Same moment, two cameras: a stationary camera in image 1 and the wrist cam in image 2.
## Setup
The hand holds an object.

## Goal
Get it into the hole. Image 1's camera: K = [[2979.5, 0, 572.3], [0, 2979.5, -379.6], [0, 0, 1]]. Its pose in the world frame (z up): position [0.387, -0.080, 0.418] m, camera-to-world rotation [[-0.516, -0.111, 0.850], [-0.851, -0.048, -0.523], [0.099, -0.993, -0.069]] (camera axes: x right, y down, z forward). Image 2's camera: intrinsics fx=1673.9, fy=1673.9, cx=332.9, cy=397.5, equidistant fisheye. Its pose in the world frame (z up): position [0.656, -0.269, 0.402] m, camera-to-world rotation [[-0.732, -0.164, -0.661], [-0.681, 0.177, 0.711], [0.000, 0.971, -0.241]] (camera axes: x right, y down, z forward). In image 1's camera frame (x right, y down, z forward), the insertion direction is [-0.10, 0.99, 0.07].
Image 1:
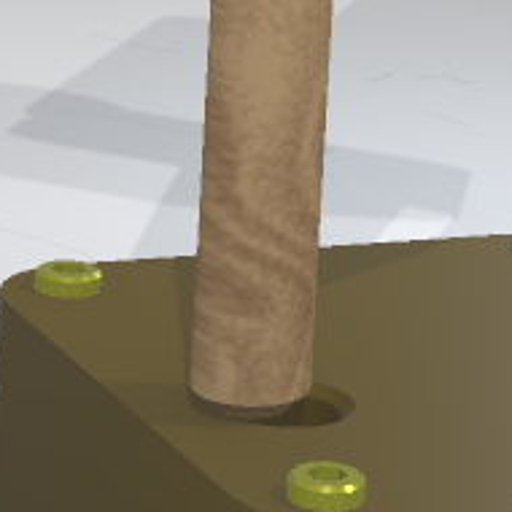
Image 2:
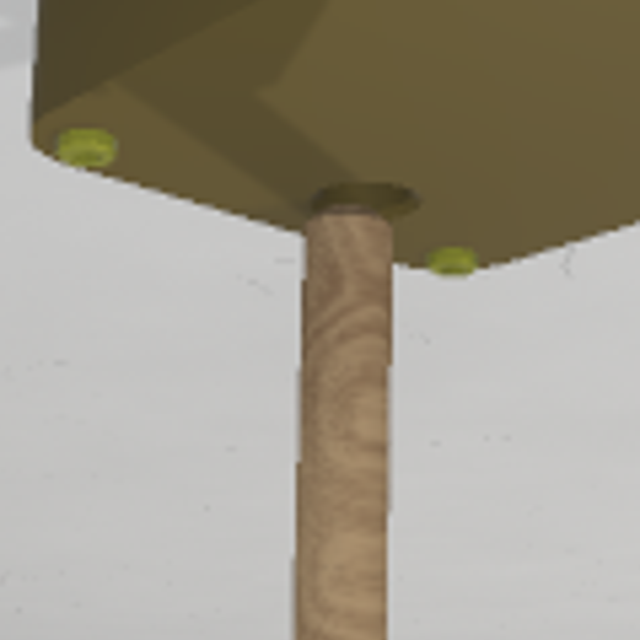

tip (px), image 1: (249, 403)
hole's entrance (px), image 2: (365, 202)
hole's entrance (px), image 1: (281, 401)
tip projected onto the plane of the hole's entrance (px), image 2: (349, 211)
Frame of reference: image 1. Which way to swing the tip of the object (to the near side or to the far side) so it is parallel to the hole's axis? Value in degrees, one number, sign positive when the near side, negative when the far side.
2
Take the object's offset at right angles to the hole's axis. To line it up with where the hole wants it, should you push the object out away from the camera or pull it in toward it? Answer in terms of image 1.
Push out
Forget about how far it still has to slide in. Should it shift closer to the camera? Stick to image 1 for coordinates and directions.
No
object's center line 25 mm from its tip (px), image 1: (270, 33)
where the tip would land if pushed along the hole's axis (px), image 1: (248, 407)
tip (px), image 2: (349, 214)
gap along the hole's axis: 0.3 mm
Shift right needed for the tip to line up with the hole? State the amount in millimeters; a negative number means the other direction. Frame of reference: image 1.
2.1
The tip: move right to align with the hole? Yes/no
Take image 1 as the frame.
yes
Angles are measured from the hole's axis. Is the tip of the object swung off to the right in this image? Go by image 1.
Yes.
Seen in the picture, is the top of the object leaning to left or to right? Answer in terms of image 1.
left
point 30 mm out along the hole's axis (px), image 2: (367, 541)
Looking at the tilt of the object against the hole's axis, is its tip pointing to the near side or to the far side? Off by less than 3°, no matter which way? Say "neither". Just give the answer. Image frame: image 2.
neither
